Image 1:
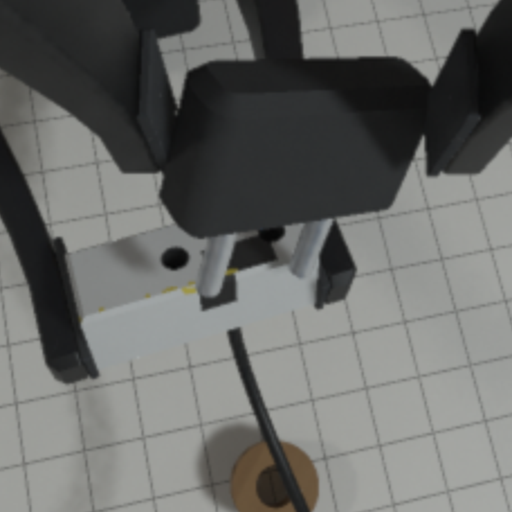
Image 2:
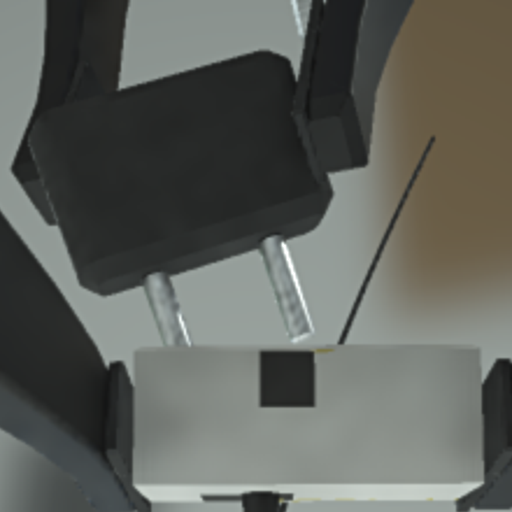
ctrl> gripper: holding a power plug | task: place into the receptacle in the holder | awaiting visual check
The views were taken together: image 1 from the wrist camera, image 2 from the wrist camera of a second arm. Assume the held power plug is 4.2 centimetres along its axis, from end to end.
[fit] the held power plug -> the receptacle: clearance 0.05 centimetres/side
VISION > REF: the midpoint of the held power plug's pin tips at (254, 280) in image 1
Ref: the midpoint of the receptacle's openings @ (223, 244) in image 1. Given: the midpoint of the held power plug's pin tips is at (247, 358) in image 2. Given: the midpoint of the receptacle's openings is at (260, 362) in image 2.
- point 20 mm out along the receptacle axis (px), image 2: (259, 224)
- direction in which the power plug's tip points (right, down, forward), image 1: [-0.25, 0.77, 0.58]
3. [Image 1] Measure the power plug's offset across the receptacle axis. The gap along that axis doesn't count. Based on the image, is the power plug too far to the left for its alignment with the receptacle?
No
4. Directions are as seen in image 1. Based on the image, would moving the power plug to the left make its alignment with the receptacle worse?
No
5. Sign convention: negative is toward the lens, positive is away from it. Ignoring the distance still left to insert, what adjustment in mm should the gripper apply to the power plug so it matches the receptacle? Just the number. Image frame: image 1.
11.1
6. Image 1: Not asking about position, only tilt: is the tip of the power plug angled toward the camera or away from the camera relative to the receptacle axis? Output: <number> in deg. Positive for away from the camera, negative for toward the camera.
-14
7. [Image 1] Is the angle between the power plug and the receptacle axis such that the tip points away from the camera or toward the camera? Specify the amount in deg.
toward, 14 degrees
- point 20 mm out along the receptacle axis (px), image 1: (218, 175)
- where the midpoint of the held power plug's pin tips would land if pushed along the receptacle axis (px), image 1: (254, 293)
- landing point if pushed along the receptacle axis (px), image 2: (247, 386)
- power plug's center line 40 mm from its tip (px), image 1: (321, 82)
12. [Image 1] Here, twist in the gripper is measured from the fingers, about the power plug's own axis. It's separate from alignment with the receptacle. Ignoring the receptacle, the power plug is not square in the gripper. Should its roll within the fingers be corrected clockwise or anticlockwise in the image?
Clockwise
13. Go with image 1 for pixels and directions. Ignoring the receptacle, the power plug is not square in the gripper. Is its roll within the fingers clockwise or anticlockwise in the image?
Anticlockwise
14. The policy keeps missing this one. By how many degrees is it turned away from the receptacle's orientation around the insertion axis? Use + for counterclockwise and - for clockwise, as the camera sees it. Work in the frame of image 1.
8°
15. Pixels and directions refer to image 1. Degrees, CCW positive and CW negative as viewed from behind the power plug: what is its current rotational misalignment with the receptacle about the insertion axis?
8°
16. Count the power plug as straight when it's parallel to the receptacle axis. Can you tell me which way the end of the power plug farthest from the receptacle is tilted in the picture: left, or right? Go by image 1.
Right
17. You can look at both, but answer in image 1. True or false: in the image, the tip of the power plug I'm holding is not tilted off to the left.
False
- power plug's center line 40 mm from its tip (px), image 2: (159, 104)
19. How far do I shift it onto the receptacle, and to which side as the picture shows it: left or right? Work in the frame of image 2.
1.8 mm to the right
